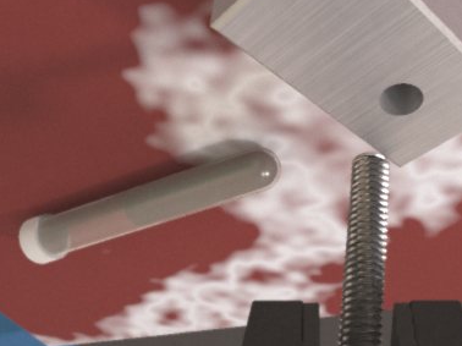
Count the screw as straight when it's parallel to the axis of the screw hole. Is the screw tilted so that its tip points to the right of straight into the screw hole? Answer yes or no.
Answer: yes
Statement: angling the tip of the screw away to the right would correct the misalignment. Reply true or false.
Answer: false
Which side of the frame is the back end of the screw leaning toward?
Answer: Left
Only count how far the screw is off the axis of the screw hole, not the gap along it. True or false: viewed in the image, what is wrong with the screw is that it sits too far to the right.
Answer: False
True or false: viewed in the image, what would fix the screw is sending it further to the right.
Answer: True
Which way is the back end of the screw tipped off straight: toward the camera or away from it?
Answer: The back end is tipped away from the camera.
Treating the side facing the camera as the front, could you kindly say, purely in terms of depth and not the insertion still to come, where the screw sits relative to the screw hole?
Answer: Behind it
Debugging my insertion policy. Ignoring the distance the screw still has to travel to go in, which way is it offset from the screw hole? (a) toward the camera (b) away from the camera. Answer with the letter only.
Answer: b
